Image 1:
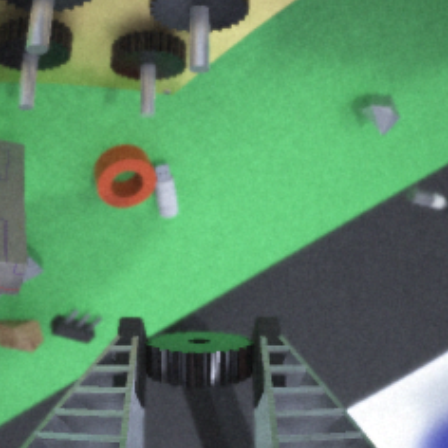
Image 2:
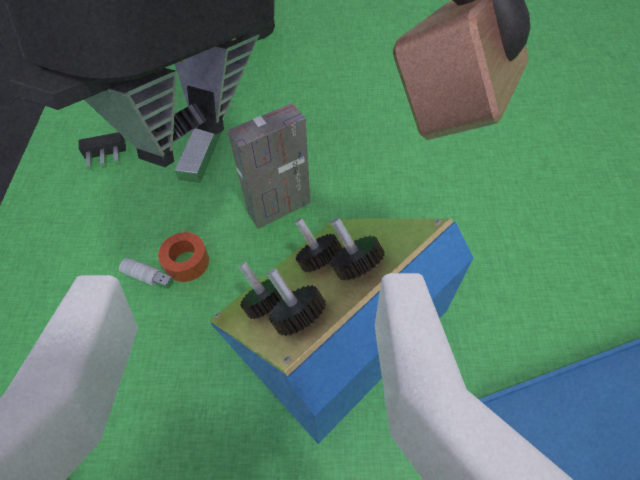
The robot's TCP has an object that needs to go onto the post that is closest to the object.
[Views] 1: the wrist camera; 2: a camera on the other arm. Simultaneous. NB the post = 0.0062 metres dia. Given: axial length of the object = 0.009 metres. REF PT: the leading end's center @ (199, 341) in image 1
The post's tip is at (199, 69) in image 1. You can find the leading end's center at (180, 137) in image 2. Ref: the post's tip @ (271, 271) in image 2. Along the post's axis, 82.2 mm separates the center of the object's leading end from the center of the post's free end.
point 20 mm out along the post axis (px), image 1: (199, 129)
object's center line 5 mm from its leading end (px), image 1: (199, 357)
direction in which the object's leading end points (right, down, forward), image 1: [0.00, -0.99, -0.15]
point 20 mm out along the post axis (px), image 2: (250, 241)
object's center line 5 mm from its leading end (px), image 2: (174, 128)
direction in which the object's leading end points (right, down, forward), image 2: [0.50, 0.81, 0.31]
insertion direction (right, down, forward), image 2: [0.50, 0.81, 0.31]
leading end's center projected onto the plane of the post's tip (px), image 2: (271, 271)
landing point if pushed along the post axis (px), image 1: (199, 69)
